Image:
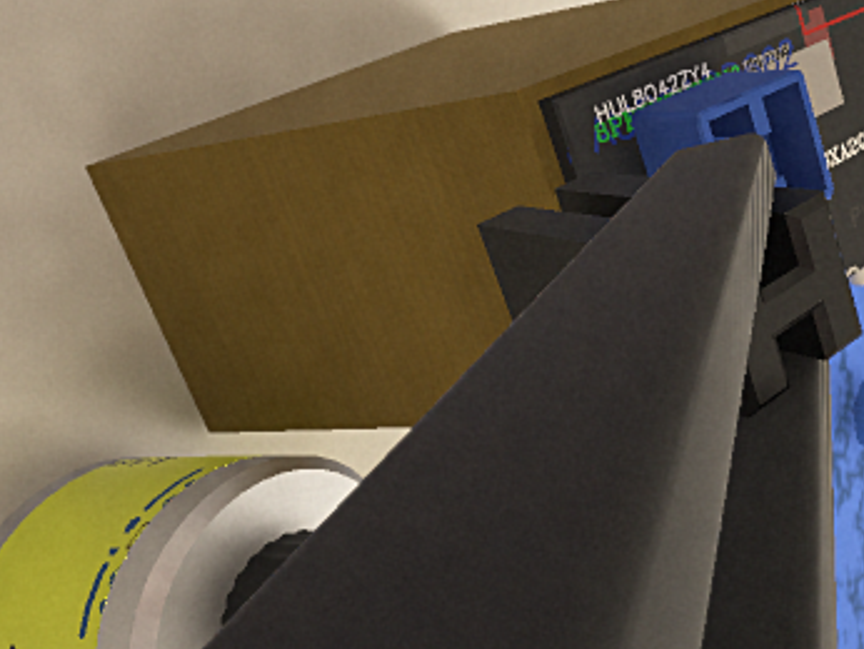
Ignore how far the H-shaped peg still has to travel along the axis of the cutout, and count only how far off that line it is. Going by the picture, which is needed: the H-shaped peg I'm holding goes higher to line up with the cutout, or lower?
higher
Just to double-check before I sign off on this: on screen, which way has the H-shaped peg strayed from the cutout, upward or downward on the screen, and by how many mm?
Downward, 15.0 mm
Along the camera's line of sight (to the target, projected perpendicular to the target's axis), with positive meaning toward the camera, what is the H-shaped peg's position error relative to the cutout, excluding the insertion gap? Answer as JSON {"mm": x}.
{"mm": 32.2}
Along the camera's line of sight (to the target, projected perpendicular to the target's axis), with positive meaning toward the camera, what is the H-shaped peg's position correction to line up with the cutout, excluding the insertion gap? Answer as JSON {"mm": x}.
{"mm": -32.2}
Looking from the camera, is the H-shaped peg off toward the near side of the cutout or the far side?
Near side
